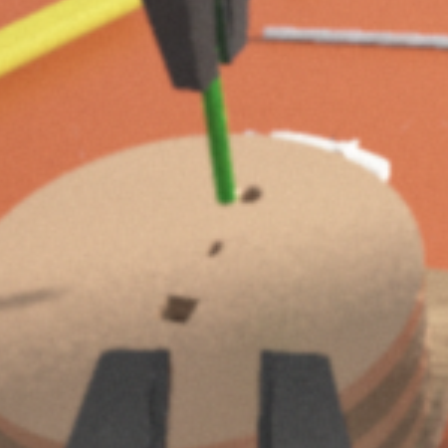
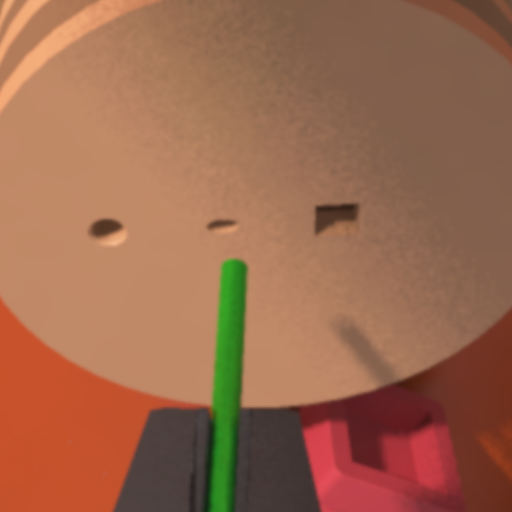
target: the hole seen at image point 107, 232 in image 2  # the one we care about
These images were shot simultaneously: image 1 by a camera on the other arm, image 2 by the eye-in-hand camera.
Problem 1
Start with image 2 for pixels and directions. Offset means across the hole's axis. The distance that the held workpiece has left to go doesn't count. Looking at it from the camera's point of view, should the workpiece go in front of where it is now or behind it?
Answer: behind

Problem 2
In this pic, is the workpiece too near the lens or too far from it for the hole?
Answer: Too near

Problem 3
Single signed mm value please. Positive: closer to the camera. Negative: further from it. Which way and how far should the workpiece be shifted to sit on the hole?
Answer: -7.8

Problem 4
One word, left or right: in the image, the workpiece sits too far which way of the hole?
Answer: right

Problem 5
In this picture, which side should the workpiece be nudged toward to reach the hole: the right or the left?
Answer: It should be nudged toward the left.

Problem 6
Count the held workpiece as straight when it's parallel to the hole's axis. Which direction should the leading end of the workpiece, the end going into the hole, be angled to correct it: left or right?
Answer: left

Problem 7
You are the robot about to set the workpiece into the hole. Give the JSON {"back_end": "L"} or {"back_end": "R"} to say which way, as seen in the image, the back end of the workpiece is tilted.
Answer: {"back_end": "L"}
